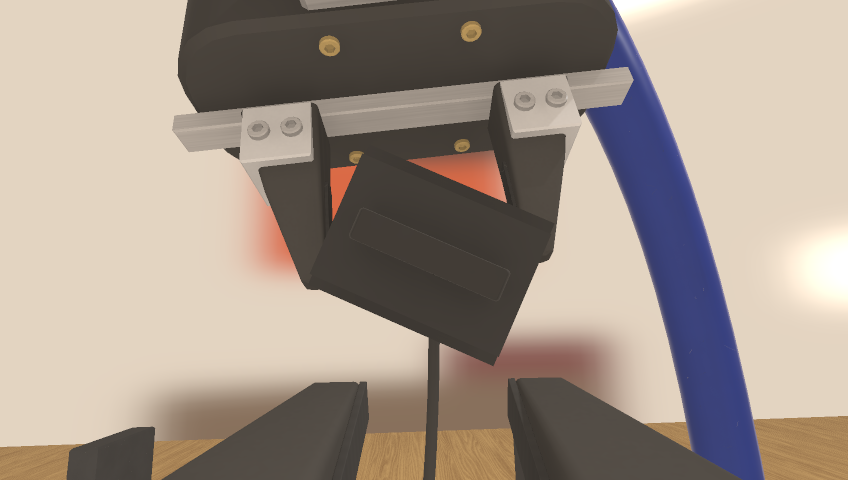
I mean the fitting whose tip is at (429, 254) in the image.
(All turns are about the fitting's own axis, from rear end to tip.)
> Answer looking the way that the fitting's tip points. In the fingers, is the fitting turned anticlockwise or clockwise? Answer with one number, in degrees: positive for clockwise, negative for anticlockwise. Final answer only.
-30.3
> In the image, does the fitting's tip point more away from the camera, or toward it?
toward
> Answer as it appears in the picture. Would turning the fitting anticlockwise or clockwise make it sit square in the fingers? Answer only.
anticlockwise
